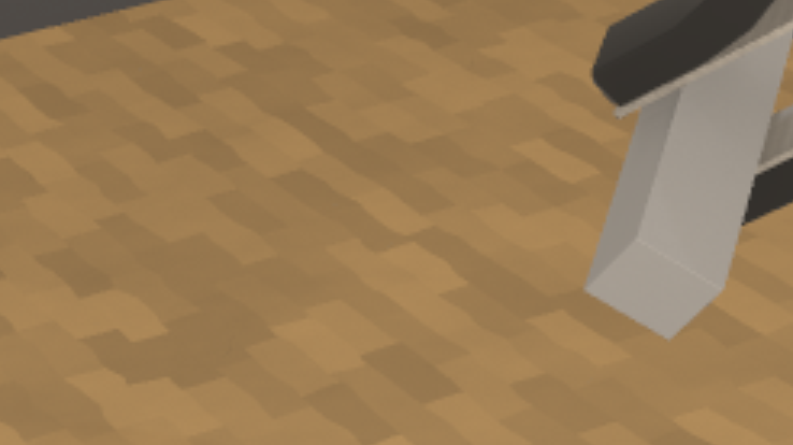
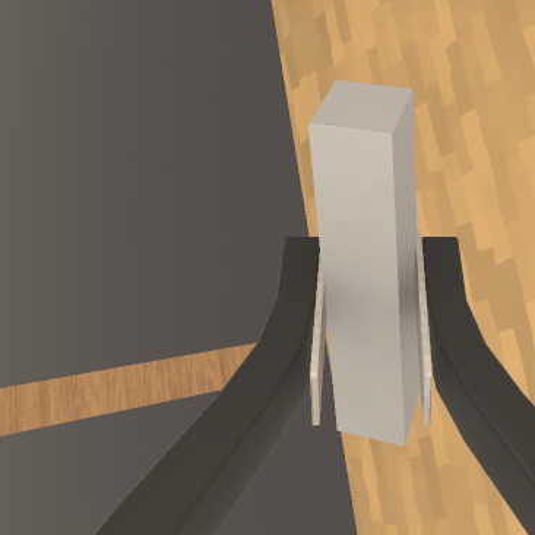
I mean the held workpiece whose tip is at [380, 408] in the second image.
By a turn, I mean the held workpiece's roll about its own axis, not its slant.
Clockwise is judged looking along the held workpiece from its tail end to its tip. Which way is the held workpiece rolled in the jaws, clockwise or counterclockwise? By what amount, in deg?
16° clockwise
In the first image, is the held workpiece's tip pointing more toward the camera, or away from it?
Toward
